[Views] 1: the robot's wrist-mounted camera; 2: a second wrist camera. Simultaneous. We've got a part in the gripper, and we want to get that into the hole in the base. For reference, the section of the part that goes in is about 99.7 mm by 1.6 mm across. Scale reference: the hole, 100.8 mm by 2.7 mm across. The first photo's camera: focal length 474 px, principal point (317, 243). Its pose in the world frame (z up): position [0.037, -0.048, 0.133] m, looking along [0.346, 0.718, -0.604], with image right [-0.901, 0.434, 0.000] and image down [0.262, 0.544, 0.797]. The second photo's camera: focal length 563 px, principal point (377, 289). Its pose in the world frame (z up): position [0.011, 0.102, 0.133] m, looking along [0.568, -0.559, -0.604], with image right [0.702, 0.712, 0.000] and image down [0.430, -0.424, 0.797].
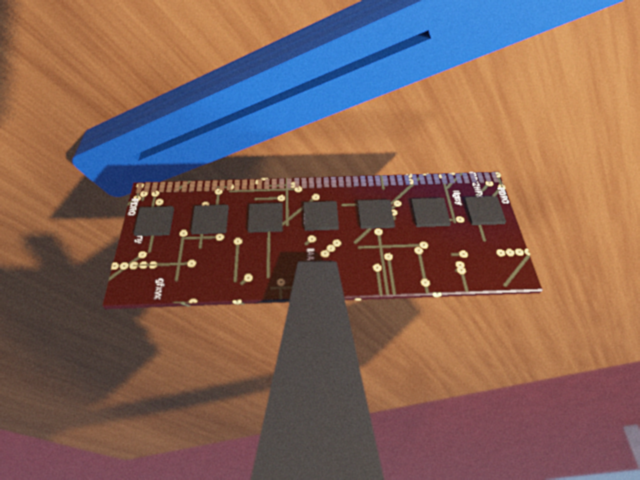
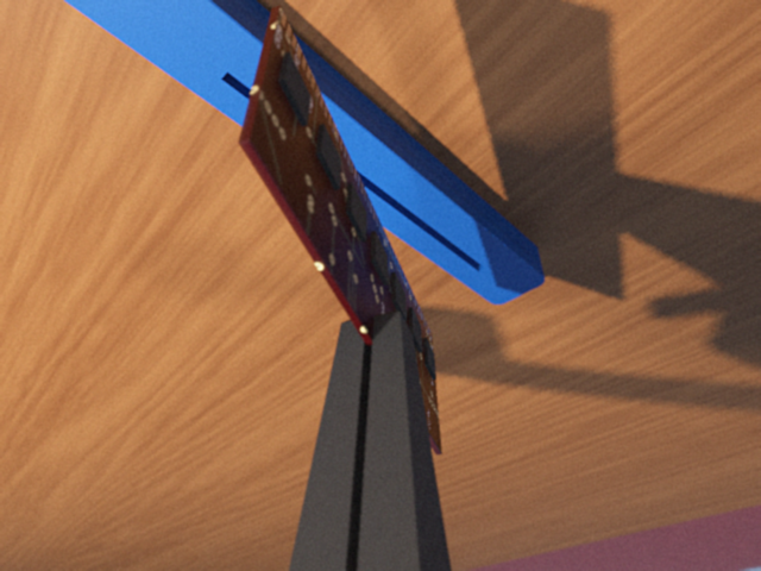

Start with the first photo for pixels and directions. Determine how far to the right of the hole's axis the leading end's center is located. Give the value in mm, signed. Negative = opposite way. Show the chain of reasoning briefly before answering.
Leading end at (317, 178), hole at (264, 103)
Gap along the axis ≈ 26.3 mm
Pushed straight in, it lands at (317, 117)
Its miss has a component of 54.1 px to the right
Scale that way ≈ 3.31 px/mm
Offset = 54.1 / 3.31 = 16.3 mm
So: 16.3
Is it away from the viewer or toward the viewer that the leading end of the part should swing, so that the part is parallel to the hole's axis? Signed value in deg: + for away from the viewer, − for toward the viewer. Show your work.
If it were straight, the part would be seen about 45° from end-on
It's seen about 46° from end-on
Its rear end leans 46 - 45 = 1° away from the viewer, so its leading end points toward the viewer
So: 1
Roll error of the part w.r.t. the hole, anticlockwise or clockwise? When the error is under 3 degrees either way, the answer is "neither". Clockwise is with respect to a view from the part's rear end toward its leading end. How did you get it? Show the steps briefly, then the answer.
Across its leading end, its midline runs from (144, 183) to (488, 173)
Matched to the hole, that would run from (179, 229) to (494, 114)
So it's rolled about 26° clockwise
So: clockwise
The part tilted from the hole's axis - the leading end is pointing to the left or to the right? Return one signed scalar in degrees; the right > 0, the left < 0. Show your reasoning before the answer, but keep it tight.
Leading end at (317, 178)
20 mm back along its center line: (321, 237)
If it were straight, that would be at (318, 236)
The difference has a component of 3.5 px to the right
At about 4.01 px/mm, that's 3.5 / 4.01 = 0.9 mm
Its rear end leans asin(0.9 / 20) = 3° that way, so its leading end points to the left
So: -3
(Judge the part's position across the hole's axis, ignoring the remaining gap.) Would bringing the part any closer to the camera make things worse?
No
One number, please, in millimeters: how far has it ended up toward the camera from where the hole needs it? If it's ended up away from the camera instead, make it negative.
-3.5 mm
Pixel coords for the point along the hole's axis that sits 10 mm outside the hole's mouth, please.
(262, 125)
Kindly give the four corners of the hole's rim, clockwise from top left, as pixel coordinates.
(135, 154), (422, 32), (425, 41), (141, 159)
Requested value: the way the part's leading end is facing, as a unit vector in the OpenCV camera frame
[-0.04, -0.81, 0.59]
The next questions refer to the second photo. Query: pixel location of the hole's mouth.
(376, 190)
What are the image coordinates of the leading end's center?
(374, 215)
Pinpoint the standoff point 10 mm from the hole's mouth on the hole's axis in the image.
(376, 215)
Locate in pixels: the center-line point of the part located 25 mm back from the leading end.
(374, 299)
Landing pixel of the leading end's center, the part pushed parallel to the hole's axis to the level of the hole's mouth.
(374, 142)
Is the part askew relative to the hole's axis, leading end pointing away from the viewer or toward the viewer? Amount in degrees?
away, 3 degrees
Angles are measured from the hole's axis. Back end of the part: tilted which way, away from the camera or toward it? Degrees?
Toward the camera, 3°
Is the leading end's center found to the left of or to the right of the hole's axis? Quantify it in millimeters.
left, 0.6 mm
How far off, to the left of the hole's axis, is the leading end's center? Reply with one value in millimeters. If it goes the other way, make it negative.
0.6
